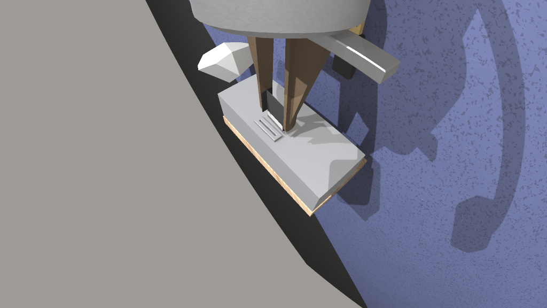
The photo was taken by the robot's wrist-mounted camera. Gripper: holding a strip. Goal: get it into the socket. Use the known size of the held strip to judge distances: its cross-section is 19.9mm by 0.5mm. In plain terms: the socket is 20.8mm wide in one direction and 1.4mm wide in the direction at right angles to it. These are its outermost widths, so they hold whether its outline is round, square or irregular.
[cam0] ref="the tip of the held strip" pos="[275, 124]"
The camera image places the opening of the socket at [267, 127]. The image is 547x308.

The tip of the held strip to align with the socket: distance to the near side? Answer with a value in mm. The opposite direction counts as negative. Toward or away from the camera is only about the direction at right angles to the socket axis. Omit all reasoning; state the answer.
-1

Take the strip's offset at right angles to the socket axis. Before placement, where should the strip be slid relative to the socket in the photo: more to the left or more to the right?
It should be slid more to the left.

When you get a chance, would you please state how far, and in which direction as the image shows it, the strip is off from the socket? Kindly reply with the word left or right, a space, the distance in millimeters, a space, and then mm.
right 7 mm

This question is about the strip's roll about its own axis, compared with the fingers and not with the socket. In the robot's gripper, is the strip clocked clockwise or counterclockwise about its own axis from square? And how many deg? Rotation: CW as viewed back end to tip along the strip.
0 degrees

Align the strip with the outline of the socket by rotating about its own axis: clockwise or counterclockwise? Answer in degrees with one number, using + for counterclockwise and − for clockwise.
0

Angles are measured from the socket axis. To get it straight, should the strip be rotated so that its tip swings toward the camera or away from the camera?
Toward the camera

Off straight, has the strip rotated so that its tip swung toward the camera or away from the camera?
Away from the camera
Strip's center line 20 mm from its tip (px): [276, 112]
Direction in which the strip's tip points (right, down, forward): [0.00, 0.32, 0.95]
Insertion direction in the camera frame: [0.02, 0.52, 0.85]
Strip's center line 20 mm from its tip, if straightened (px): [275, 107]
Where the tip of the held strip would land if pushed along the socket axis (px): [275, 127]
